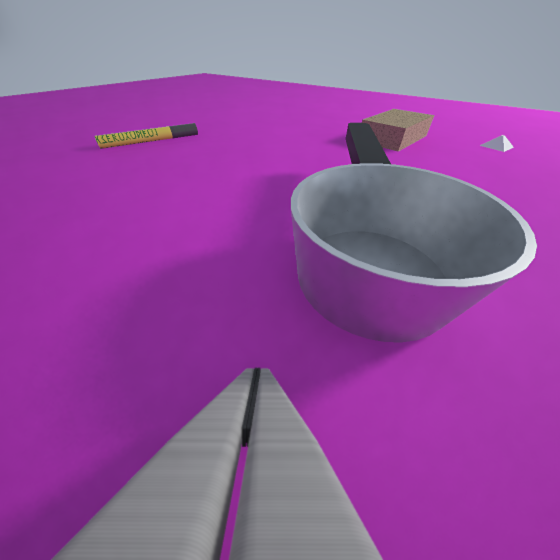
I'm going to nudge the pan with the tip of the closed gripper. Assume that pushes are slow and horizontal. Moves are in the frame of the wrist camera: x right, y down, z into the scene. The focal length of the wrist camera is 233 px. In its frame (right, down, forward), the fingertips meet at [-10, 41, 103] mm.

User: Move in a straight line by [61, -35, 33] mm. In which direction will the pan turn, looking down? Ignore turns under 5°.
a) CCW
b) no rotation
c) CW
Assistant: a
